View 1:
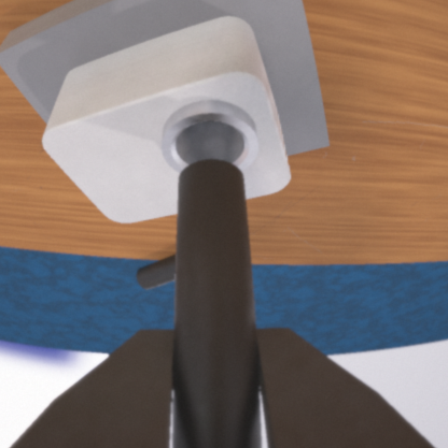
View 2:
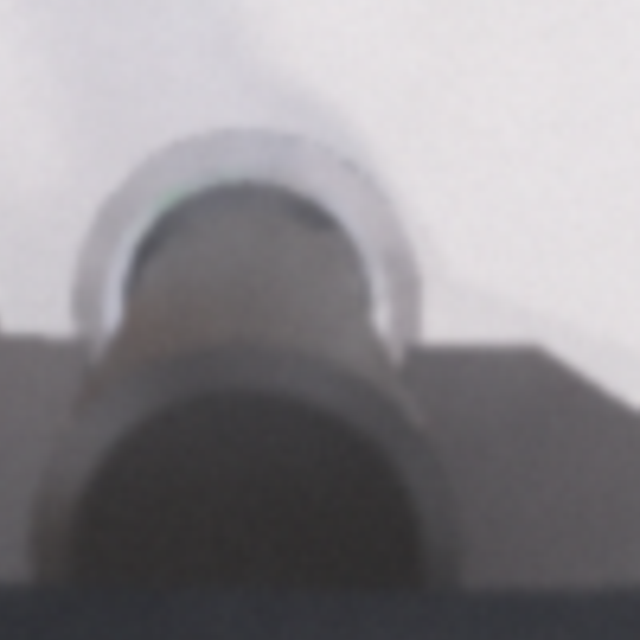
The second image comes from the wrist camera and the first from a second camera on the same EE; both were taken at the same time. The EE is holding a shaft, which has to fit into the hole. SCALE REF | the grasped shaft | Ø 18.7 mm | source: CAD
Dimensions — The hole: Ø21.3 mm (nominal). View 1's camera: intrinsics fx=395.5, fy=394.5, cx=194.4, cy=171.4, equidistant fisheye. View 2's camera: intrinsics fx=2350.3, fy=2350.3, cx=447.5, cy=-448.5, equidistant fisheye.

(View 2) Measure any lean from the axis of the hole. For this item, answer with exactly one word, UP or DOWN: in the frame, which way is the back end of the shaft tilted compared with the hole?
UP
